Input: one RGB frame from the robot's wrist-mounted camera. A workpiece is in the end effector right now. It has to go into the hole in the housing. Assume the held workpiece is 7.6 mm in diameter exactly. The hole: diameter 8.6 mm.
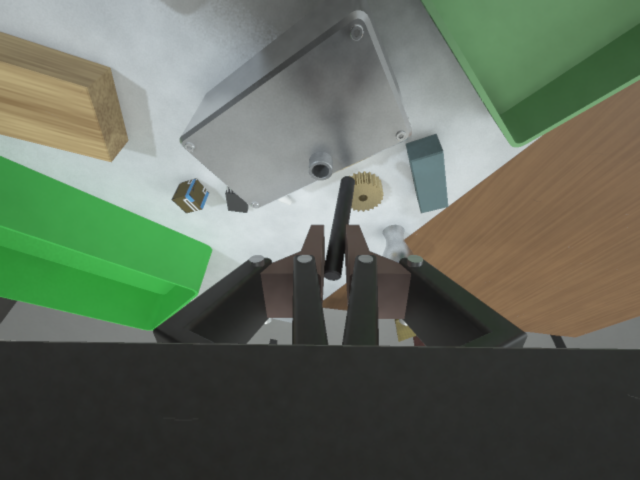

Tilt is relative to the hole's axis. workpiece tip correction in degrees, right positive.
-8
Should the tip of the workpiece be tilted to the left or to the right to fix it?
The tip should be tilted to the left.
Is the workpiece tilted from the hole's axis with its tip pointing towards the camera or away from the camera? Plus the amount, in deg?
0°
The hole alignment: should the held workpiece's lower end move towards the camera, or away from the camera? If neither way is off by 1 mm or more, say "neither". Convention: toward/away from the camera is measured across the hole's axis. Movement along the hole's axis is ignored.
Towards
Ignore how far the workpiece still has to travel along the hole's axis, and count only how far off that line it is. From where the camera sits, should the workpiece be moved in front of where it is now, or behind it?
in front
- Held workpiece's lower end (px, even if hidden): x=348, y=180
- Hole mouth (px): x=320, y=171
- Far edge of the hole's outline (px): x=320, y=178
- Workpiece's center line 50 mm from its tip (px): x=334, y=260
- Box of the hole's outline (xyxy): [312, 164, 328, 178]
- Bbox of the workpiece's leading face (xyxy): [342, 176, 353, 185]
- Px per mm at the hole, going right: 2.0
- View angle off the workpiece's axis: 41°
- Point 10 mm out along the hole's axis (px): x=319, y=184
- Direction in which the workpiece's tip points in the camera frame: [0.16, -0.79, 0.60]
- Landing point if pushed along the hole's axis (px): x=347, y=180
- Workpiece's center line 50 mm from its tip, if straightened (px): x=351, y=261
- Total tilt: 8°
